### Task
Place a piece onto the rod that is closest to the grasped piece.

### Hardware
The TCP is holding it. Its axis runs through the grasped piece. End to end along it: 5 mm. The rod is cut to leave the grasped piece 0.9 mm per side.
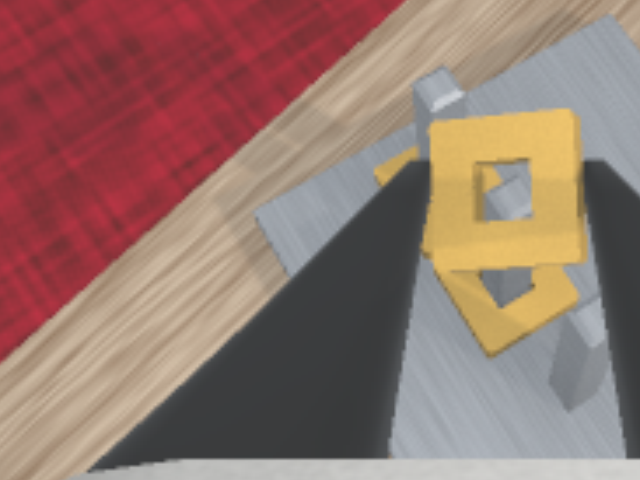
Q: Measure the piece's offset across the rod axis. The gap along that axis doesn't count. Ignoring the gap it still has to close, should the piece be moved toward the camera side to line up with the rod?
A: No
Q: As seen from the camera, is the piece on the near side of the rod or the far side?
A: near
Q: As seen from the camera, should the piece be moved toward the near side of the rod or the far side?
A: far
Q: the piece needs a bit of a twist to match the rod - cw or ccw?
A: ccw
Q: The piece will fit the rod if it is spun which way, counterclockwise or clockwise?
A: counterclockwise
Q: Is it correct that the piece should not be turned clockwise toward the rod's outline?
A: Yes
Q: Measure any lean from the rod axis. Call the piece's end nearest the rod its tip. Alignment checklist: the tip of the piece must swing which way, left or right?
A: left
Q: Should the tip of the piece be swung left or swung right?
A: It should be swung left.
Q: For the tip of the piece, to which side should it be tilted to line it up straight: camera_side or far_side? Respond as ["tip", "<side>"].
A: ["tip", "camera_side"]
